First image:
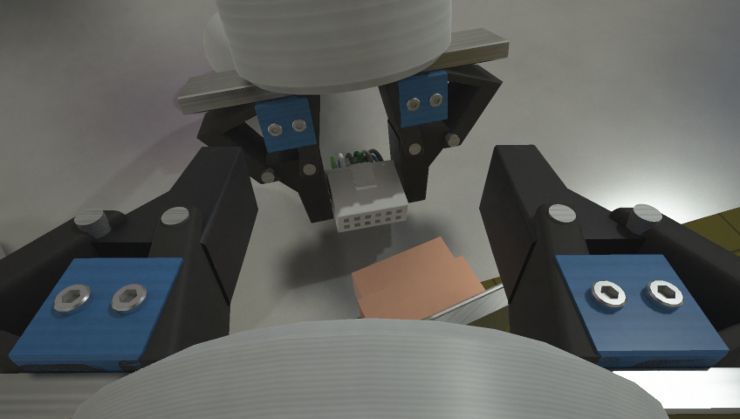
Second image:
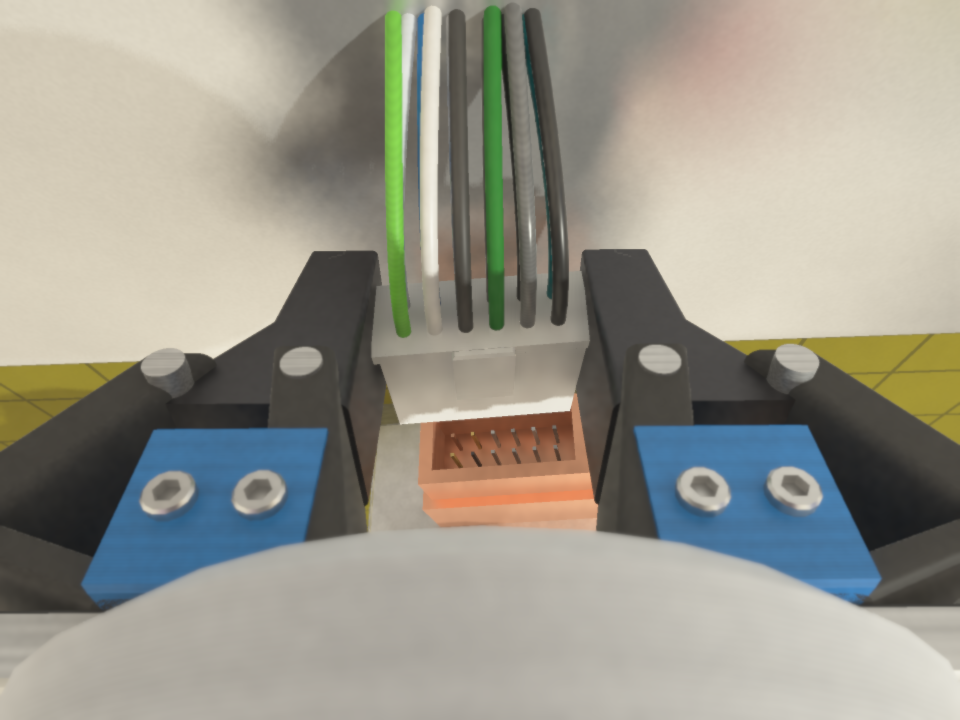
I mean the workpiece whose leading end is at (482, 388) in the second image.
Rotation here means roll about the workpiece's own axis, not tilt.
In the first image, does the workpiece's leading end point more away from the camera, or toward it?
Toward
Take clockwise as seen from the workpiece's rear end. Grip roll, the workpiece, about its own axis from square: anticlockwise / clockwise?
Anticlockwise
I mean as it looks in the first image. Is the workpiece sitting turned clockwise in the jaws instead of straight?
Yes
